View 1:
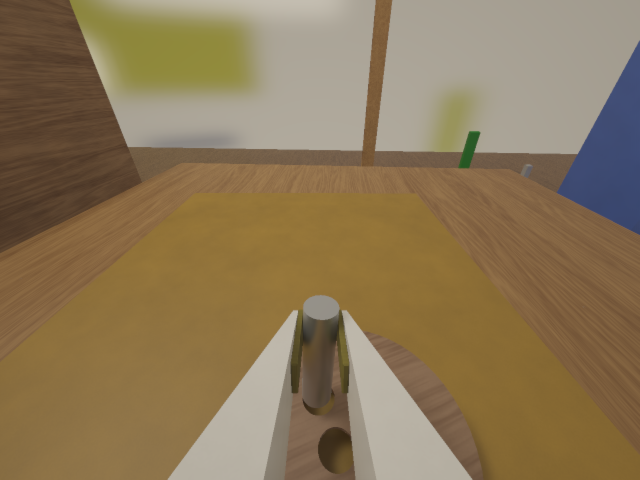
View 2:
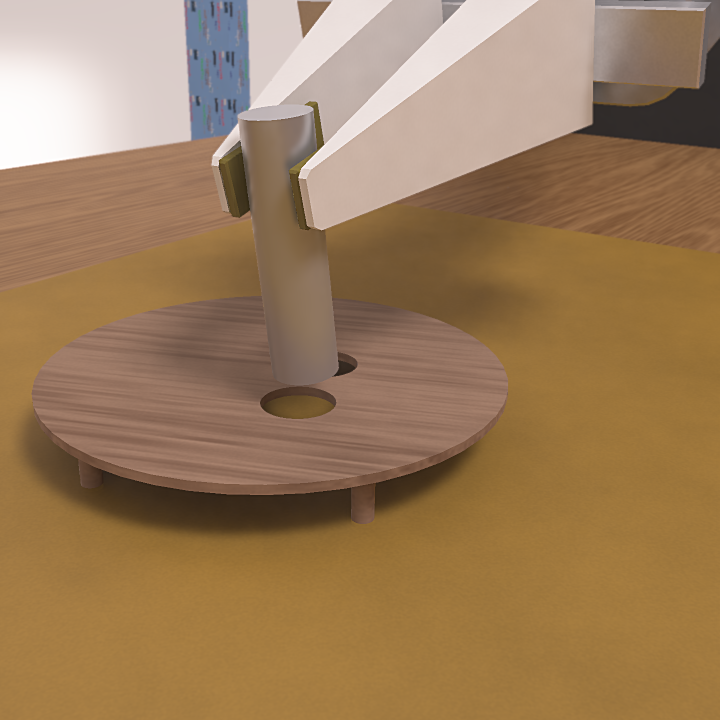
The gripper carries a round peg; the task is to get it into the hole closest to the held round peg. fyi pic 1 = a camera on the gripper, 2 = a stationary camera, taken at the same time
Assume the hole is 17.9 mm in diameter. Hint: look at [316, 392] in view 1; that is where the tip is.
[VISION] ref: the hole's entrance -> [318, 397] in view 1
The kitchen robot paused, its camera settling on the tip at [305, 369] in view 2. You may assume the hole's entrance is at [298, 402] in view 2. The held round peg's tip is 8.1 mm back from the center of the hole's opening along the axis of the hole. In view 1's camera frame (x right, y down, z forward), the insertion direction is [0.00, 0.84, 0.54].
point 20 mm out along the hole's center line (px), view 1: [318, 377]
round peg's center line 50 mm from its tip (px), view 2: [280, 155]
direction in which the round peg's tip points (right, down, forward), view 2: [0.08, 0.89, 0.45]
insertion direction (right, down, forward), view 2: [-0.02, 0.93, 0.38]
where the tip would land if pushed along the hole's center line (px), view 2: [305, 401]
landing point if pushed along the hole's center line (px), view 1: [316, 400]
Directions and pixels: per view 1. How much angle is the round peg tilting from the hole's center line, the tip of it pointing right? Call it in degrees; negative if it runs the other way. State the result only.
-2
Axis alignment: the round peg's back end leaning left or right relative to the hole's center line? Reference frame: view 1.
right
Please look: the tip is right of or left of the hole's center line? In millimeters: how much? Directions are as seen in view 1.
left, 1.1 mm
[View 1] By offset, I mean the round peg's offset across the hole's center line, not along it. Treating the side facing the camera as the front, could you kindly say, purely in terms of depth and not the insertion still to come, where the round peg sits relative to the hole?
In front of it
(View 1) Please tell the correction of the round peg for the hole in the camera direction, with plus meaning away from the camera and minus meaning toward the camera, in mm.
+1.5 mm
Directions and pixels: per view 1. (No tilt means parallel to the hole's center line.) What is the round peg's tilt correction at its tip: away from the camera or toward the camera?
The tip needs 6° away from the camera.
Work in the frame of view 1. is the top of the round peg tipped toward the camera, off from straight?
no
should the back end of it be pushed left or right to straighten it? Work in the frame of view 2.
right
